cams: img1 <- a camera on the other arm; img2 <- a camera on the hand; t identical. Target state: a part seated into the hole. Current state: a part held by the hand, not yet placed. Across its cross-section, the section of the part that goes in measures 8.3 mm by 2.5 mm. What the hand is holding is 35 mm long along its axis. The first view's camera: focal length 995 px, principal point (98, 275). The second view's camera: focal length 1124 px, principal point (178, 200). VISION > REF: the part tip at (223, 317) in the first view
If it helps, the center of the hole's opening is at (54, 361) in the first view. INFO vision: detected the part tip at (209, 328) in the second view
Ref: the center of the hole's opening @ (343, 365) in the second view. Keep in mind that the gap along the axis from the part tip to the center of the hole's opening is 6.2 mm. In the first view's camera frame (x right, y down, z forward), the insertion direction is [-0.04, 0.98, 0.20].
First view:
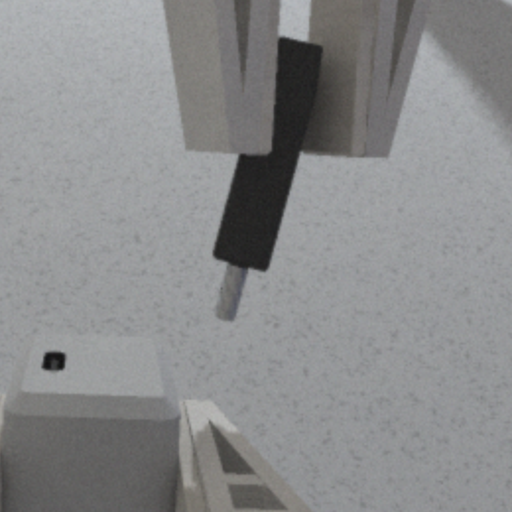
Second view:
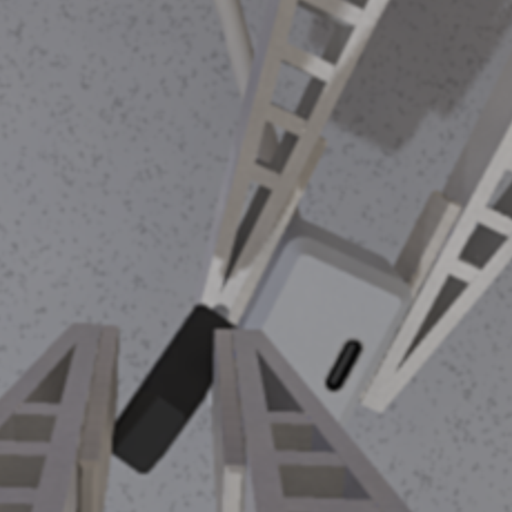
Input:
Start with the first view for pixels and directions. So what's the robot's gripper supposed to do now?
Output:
Tilt the part's rear end 12 deg to the left and 8 deg toward the viewer, pivoting on its tip. Roll it 7 deg anticlockwise, as seen from its rear end. Shift the part 21.2 mm to the left and 2.5 mm toward the viewer. Then push it straight in.
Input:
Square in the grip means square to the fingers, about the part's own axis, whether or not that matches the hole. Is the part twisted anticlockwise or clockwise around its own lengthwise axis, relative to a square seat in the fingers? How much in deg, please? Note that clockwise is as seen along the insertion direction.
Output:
Clockwise, 30 deg
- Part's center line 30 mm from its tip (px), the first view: (287, 85)
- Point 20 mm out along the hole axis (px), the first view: (58, 204)
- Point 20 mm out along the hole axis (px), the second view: (369, 420)
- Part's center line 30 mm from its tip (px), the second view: (156, 415)
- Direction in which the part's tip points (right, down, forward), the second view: [0.23, -0.22, 0.95]
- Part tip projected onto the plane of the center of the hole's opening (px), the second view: (207, 314)
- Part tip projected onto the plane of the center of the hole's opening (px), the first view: (220, 364)
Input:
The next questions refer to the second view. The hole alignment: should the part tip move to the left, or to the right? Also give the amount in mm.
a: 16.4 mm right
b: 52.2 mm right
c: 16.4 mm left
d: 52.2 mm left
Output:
a
